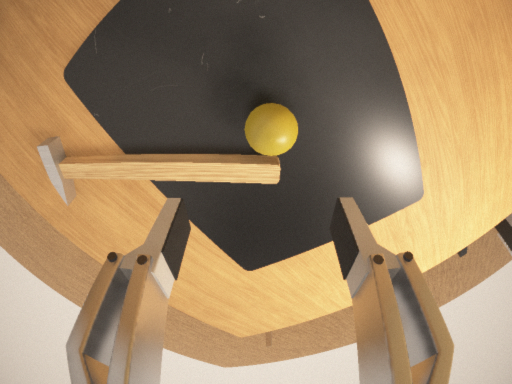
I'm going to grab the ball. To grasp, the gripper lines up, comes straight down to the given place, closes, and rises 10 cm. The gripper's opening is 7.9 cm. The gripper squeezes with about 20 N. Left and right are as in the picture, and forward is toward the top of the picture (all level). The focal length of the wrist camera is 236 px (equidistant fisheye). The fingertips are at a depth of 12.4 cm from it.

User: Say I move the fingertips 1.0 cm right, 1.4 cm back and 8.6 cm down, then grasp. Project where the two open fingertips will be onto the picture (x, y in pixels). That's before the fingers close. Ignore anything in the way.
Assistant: [226, 158] and [316, 158]

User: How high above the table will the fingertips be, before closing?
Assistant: 2.2 cm

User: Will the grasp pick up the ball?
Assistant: No

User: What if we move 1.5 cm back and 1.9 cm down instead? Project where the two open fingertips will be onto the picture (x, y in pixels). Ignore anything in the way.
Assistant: [198, 211] and [321, 210]

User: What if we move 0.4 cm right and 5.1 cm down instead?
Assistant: [210, 165] and [321, 165]

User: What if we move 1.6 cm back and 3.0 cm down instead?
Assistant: [201, 201] and [317, 201]

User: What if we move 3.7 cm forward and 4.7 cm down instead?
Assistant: [197, 118] and [323, 117]

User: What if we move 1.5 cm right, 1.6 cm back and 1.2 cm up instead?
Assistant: [215, 251] and [356, 248]

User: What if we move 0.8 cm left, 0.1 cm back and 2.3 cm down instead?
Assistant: [185, 190] and [312, 189]

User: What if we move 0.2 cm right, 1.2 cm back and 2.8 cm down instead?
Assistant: [203, 199] and [322, 199]

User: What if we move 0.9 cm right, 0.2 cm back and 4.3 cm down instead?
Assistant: [215, 174] and [329, 174]
